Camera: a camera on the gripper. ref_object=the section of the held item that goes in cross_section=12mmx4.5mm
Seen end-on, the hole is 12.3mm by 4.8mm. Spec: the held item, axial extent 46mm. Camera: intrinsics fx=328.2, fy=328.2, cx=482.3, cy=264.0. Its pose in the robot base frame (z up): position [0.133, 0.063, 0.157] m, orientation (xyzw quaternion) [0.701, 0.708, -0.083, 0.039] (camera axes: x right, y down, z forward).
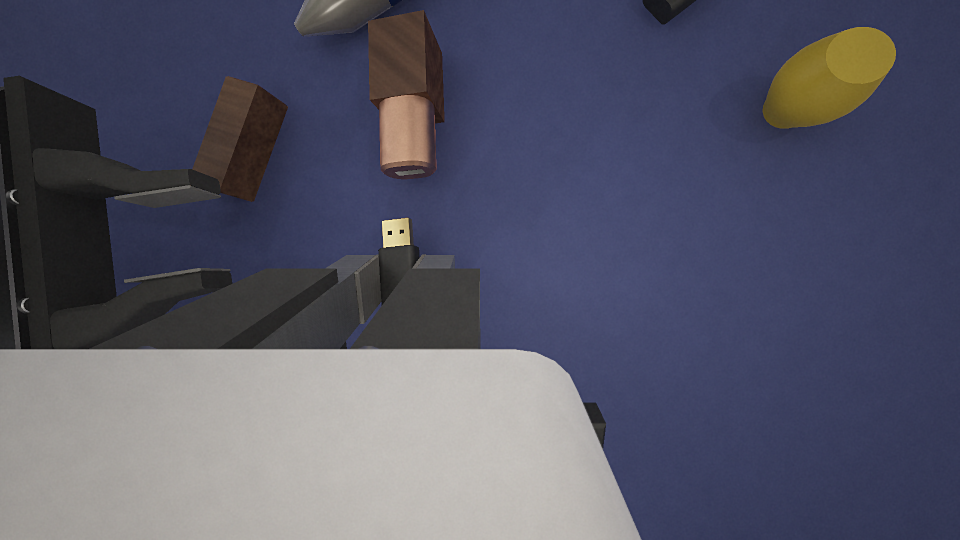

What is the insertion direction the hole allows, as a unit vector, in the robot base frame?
[-1.00, -0.06, 0.00]

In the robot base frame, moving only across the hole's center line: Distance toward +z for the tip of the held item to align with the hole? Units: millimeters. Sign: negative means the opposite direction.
-1

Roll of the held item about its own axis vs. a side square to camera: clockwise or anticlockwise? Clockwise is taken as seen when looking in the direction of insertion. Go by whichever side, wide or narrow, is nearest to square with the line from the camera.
anticlockwise

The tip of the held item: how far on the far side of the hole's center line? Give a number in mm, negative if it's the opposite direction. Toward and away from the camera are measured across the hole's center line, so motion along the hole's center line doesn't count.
2

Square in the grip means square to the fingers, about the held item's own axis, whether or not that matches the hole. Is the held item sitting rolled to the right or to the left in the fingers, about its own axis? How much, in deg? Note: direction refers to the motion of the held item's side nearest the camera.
9° left

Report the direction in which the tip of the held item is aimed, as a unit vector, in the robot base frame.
[-0.99, -0.10, 0.00]

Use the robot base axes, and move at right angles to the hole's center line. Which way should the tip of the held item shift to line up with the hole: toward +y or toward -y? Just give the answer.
+y

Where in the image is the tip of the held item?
[396, 219]

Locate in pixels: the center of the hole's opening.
[410, 172]

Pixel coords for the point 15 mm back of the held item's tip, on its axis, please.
[399, 254]

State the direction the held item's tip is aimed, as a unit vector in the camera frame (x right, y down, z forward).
[-0.09, -0.99, 0.08]

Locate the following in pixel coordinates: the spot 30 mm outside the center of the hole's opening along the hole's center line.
[412, 241]

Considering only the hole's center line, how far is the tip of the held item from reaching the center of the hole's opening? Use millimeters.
21 mm

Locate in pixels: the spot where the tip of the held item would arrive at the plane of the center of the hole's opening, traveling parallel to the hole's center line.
[395, 173]

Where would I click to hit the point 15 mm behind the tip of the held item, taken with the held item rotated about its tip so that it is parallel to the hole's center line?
[397, 254]

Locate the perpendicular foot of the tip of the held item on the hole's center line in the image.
[411, 219]
